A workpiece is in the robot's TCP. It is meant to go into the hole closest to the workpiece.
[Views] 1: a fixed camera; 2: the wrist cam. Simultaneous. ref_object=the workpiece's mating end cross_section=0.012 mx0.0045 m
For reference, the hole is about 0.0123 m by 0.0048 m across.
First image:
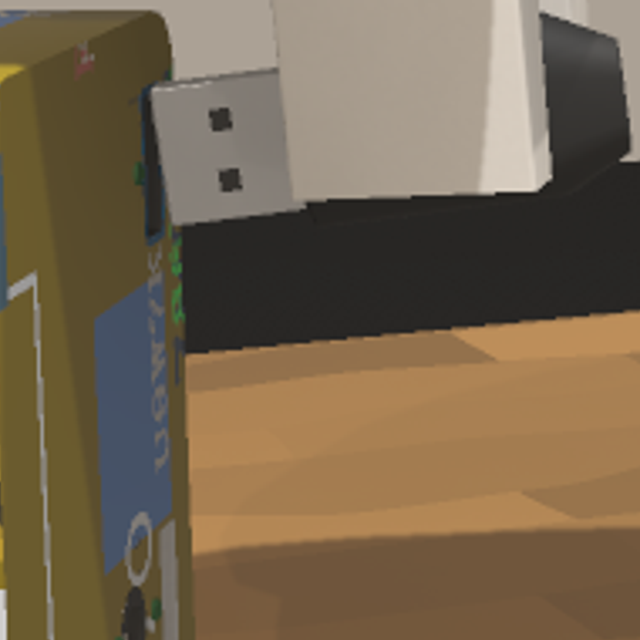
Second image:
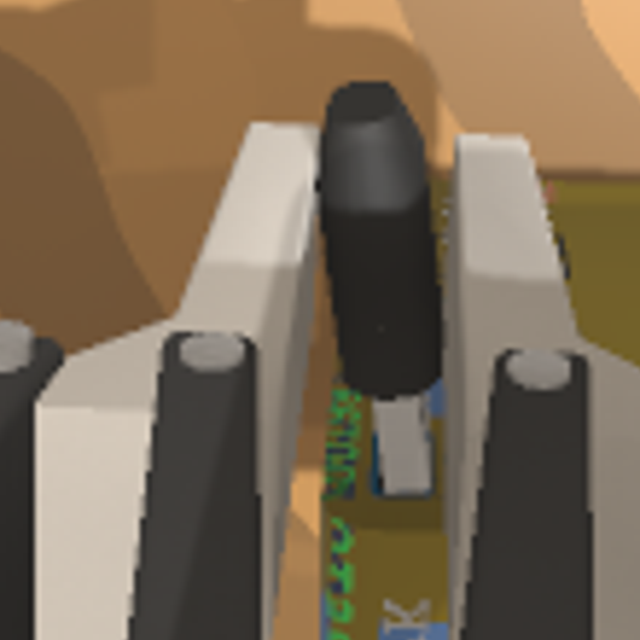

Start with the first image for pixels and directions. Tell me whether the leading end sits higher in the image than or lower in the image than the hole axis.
higher

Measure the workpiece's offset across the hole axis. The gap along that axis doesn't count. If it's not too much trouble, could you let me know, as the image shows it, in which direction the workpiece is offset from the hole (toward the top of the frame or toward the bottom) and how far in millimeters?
Toward the top of the frame, 1 mm

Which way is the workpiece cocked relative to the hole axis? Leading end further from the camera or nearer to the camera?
nearer

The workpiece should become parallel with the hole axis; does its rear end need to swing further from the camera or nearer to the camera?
nearer

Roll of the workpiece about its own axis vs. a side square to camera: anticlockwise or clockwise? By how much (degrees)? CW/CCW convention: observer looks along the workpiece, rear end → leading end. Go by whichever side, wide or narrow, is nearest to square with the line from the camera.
7.5° anticlockwise

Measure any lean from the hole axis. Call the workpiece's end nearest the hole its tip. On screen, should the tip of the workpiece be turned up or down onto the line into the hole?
up

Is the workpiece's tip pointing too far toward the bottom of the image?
Yes

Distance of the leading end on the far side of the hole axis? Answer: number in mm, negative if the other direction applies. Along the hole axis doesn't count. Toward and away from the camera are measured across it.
-1

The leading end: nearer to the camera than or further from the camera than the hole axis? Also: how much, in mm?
1 mm nearer

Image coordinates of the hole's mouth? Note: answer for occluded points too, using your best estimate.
[152, 163]

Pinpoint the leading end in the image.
[162, 154]

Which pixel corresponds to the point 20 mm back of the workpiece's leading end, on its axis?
[393, 124]

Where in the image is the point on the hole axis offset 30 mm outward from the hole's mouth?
[495, 167]

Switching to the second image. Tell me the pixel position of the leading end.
[407, 456]

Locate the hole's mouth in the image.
[402, 461]

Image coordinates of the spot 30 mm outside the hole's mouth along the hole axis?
[408, 187]

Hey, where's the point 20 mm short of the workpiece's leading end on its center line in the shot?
[385, 286]

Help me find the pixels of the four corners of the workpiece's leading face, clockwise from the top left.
[386, 423], [428, 419], [430, 492], [384, 495]

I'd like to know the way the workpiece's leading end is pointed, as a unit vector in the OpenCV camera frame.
[0.11, 0.93, 0.34]

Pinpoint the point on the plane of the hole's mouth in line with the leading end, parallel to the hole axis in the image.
[407, 466]

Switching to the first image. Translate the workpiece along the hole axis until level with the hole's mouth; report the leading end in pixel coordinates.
[150, 154]

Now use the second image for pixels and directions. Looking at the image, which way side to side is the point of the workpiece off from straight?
Right

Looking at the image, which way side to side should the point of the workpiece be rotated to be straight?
Left
